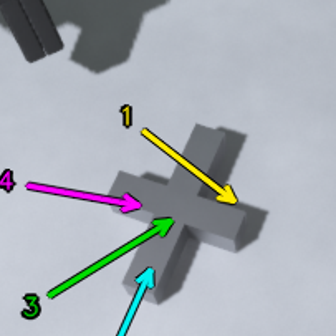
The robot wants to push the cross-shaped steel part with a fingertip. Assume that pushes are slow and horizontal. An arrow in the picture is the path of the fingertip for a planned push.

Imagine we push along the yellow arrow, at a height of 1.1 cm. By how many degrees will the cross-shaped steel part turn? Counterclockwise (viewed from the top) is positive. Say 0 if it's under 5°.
-49

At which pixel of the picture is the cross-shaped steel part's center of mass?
(177, 212)

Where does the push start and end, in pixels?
From (144, 131) to (233, 200)
